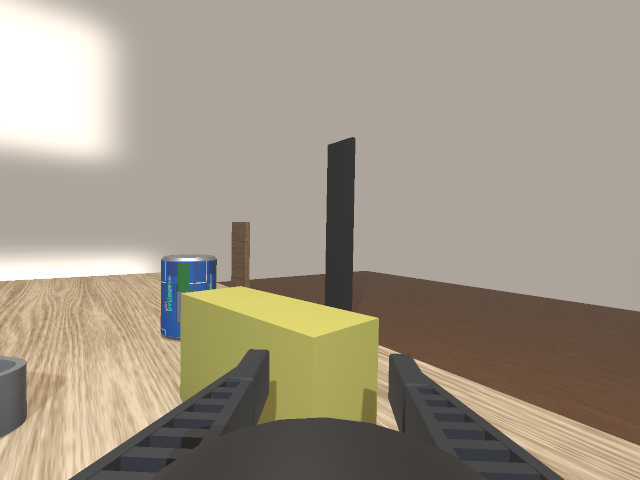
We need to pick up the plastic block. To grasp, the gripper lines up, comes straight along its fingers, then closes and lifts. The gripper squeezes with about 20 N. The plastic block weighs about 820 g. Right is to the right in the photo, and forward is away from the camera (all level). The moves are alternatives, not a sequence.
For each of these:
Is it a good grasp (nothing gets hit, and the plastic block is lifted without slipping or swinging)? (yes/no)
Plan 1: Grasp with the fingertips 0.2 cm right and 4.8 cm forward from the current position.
no
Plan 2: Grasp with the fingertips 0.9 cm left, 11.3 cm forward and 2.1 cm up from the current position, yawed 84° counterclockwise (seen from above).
no
